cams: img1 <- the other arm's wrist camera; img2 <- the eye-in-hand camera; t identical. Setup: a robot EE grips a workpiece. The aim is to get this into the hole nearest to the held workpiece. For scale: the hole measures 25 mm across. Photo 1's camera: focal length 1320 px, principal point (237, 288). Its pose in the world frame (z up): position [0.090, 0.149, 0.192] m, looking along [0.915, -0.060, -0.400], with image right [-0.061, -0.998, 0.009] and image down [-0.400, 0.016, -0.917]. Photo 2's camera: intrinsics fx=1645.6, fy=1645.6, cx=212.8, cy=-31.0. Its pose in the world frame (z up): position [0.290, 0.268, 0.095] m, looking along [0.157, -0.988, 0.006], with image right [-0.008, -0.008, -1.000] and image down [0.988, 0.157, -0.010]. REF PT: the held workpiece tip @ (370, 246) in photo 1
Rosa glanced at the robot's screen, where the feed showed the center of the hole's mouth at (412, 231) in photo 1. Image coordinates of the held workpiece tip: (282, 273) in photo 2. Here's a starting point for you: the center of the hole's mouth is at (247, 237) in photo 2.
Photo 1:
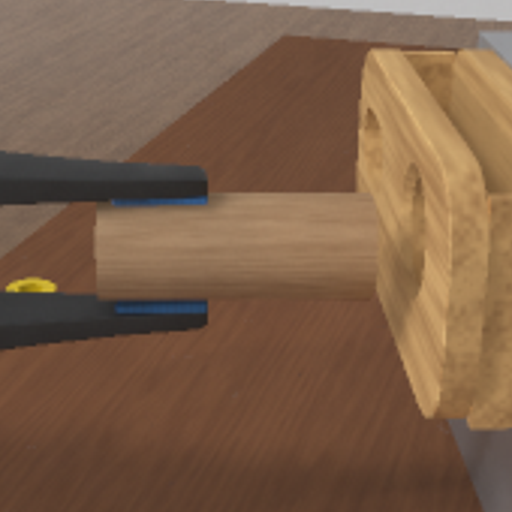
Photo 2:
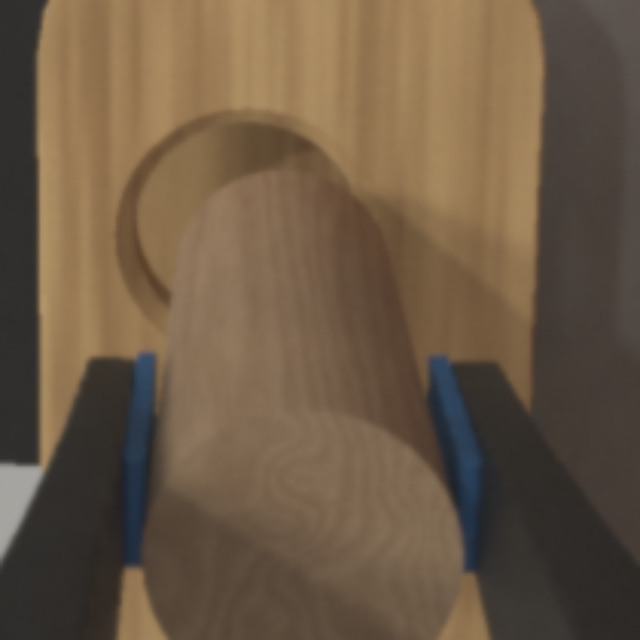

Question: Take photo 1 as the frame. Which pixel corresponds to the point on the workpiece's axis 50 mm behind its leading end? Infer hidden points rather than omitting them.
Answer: (133, 246)
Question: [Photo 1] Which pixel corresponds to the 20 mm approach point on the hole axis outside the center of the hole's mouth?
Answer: (318, 232)
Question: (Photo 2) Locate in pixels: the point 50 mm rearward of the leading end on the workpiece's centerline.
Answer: (298, 508)
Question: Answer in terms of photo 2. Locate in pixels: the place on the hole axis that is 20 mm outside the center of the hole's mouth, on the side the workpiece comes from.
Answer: (250, 304)
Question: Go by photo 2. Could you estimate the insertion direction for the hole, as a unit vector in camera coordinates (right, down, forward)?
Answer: [0.01, -0.17, 0.99]
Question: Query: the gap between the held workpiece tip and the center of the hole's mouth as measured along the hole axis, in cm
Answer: 0.87 cm
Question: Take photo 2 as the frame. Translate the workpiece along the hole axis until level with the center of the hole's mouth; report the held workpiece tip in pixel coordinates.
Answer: (279, 245)
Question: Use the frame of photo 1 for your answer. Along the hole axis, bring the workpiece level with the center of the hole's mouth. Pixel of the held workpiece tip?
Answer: (410, 245)
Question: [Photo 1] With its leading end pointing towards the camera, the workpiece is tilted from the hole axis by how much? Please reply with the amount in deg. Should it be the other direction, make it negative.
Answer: 0
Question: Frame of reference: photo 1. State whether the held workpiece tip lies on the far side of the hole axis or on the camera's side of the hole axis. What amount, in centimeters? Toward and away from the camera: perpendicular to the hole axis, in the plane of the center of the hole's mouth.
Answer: far side, 0.22 cm
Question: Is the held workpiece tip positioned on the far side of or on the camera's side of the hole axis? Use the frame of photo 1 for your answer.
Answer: far side
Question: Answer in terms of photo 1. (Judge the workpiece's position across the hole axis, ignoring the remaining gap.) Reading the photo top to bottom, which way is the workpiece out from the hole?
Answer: Toward the bottom
